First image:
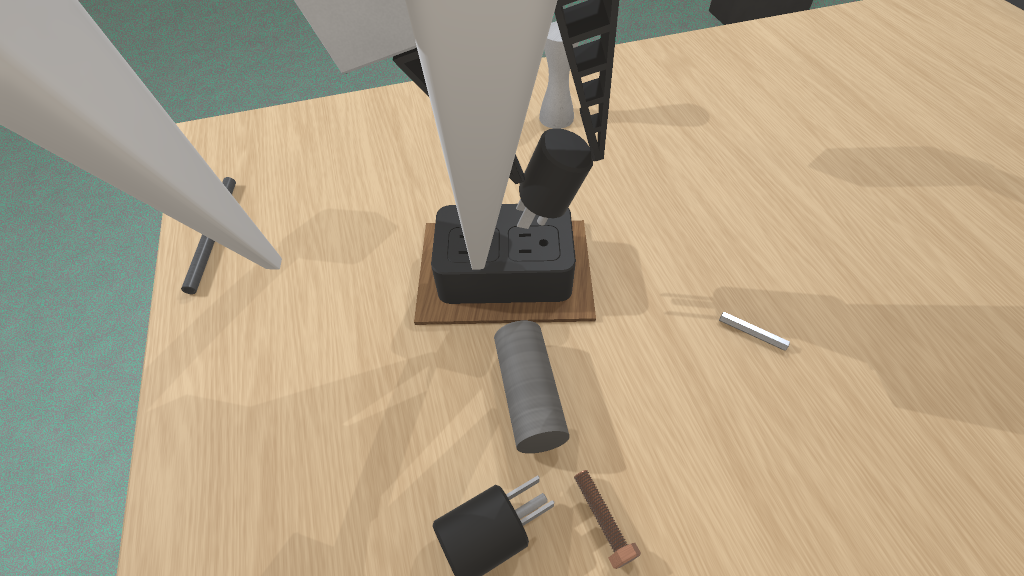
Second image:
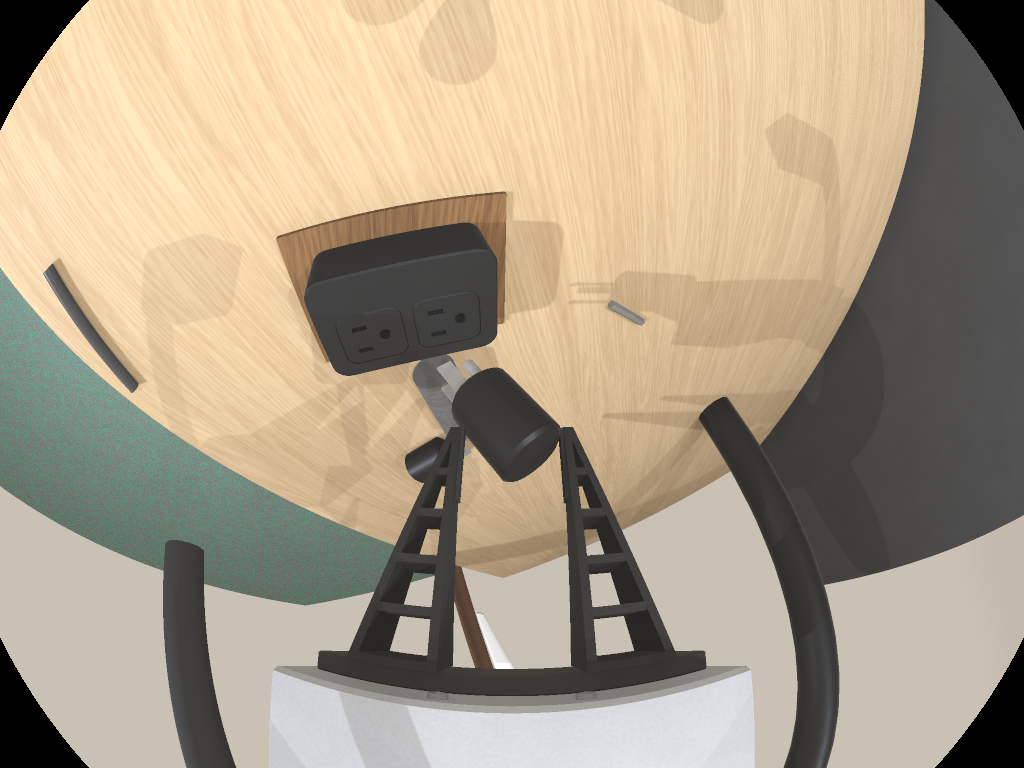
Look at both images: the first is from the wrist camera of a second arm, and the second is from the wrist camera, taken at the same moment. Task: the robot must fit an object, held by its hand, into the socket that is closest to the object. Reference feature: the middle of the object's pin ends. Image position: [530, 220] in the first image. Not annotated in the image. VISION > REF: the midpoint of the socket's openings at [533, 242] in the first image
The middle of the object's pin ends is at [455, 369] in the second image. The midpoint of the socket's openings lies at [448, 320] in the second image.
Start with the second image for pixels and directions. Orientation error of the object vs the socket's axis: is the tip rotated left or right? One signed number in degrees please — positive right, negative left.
-20

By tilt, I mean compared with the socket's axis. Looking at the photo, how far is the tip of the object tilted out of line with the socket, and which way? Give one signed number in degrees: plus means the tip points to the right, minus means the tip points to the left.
-20°

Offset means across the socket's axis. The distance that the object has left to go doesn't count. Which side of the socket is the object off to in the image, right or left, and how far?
Left, 2.9 mm

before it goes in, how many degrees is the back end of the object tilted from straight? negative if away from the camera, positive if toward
-3°

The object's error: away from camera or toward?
Away from the camera.

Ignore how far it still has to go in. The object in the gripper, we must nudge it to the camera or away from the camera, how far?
To the camera, 5.9 mm.

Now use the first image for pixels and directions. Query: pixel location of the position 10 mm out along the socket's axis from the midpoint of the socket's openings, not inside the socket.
[533, 231]

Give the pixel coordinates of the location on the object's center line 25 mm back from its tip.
[547, 187]

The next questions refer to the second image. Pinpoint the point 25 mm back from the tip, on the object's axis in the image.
[490, 408]

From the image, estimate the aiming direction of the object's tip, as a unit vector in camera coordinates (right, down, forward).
[-0.61, -0.62, 0.50]

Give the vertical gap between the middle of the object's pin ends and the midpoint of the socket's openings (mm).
25.2

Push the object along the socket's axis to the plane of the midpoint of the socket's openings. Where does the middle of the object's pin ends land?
[444, 331]

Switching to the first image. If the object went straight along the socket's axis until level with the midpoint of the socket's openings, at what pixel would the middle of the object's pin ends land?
[530, 250]
